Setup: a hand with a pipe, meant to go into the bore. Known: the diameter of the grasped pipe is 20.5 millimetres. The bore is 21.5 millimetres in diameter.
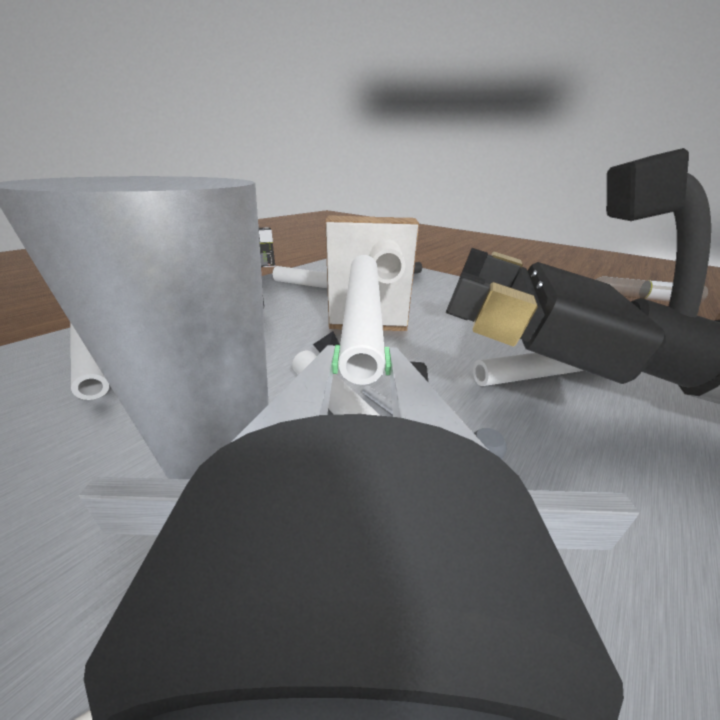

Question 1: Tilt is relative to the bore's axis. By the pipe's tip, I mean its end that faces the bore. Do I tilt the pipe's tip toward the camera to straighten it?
No.

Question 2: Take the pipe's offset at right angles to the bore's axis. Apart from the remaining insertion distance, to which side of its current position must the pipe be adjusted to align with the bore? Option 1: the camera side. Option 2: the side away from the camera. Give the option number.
2

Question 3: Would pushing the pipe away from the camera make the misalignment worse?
No

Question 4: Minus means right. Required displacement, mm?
-19.0 mm

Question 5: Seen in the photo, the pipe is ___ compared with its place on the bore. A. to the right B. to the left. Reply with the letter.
B
